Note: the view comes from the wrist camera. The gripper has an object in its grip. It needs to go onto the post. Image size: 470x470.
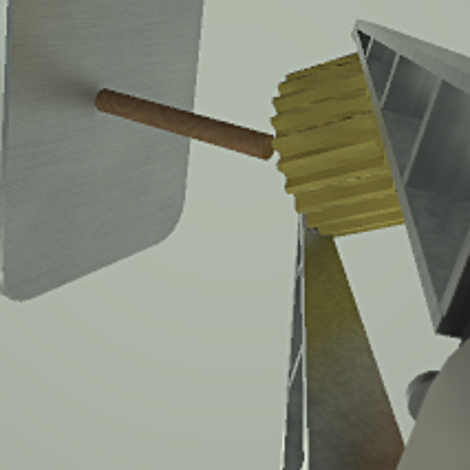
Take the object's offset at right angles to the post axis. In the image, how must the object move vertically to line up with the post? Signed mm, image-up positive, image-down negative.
-1.6 mm
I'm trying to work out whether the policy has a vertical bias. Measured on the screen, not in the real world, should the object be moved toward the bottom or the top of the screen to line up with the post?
Bottom
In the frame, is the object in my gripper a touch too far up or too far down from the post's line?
up
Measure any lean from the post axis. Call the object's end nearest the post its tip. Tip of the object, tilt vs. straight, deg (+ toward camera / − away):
-5°
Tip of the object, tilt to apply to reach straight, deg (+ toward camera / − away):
5°
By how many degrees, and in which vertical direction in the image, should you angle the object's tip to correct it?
27° up
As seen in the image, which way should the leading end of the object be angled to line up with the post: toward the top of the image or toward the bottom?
top
